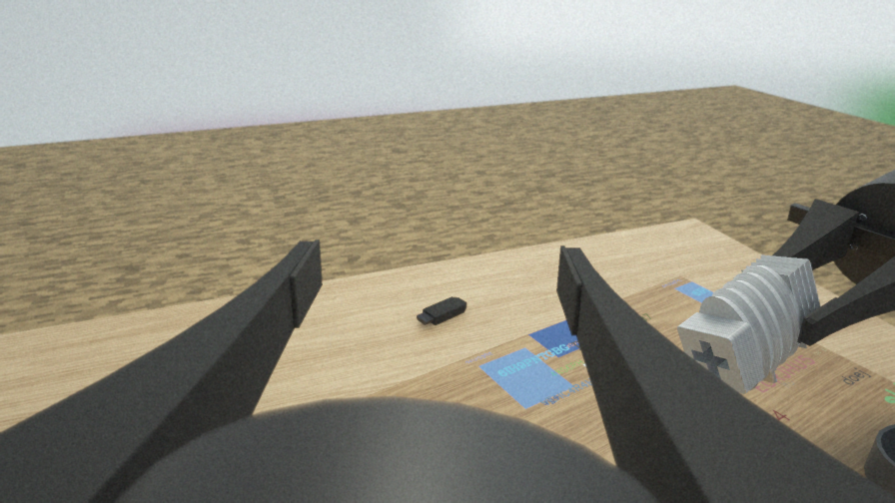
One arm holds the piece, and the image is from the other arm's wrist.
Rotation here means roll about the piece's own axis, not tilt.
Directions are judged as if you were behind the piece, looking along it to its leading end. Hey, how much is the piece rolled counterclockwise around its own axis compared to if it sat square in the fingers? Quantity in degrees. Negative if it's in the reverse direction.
-20
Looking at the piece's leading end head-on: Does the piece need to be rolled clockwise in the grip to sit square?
Yes
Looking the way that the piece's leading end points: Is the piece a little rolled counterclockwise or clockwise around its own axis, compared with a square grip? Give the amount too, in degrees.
Clockwise, 20°
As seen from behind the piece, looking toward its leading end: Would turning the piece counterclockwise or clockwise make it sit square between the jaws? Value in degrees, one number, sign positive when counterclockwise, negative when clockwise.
20
